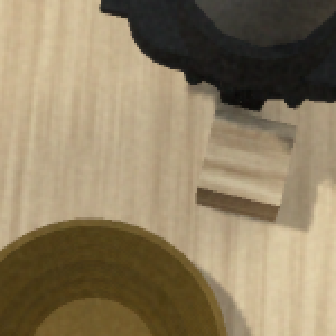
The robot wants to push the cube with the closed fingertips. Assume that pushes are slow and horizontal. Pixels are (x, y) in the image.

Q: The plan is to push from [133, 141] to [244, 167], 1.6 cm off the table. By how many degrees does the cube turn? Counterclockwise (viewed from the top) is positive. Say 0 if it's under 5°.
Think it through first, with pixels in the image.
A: In the image, it goes mostly right.
The center of mass is at [245, 166].
The push's line passes through the center of mass.
Pushing right, through the center of mass, slides it with almost no turn.
Answer: 0
